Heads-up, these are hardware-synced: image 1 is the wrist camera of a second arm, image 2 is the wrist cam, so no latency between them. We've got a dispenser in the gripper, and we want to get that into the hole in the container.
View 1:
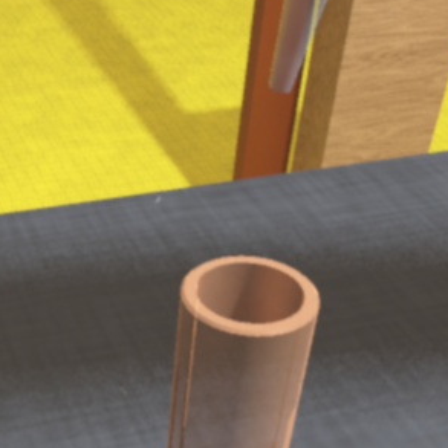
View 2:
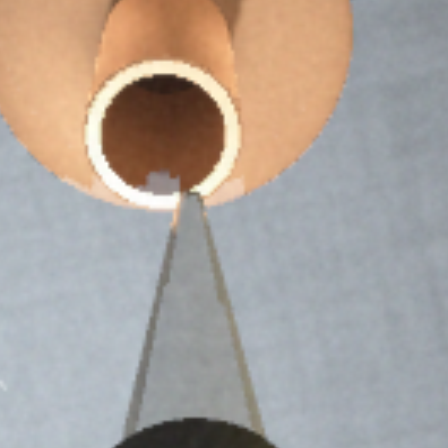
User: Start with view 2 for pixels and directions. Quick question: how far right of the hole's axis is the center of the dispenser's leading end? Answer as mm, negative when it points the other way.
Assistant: 2.7

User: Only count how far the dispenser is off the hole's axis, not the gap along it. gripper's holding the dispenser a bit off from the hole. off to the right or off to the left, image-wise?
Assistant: to the right
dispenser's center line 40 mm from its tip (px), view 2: (193, 418)

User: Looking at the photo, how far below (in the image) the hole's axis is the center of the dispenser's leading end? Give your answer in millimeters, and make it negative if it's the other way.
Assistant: 0.6
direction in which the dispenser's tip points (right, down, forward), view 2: [0.02, -0.51, 0.86]
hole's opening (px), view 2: (163, 135)
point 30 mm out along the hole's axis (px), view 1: (287, 41)
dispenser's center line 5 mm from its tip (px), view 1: (293, 40)
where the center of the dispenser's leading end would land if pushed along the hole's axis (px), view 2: (188, 140)
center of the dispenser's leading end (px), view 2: (190, 201)
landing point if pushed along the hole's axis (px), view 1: (250, 279)
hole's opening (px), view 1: (250, 291)

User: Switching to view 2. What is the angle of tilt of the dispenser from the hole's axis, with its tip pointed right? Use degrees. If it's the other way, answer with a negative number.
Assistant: -0.1

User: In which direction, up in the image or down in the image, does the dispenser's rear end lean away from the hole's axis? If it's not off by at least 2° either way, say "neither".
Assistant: down

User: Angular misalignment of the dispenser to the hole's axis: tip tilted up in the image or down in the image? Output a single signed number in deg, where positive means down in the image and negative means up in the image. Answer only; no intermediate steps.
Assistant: -8.1
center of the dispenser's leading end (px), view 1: (279, 87)

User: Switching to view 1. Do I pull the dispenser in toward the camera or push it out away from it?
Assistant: Pull it in toward the camera, 2.7 mm.

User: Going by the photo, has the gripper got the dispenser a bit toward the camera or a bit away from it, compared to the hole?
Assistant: A bit away from the camera, 2.7 mm.
